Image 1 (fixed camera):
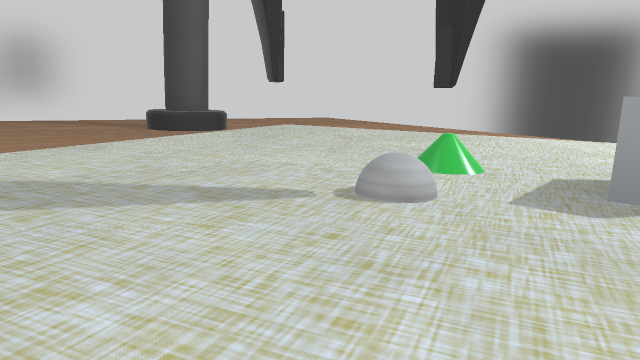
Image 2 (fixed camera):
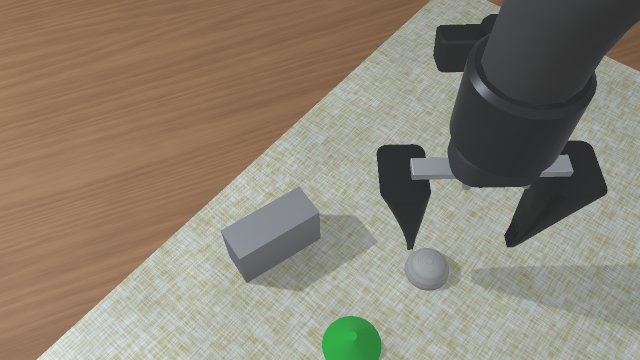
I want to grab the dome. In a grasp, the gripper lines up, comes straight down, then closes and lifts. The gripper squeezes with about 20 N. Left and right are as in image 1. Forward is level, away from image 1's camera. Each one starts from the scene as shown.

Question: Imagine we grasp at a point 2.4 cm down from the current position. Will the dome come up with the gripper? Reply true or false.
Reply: false

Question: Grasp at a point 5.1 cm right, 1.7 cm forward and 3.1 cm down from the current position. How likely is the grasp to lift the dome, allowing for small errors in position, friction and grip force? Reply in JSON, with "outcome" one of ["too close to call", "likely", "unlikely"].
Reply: {"outcome": "unlikely"}

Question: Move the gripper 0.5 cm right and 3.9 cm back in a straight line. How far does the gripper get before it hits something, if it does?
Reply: All the way
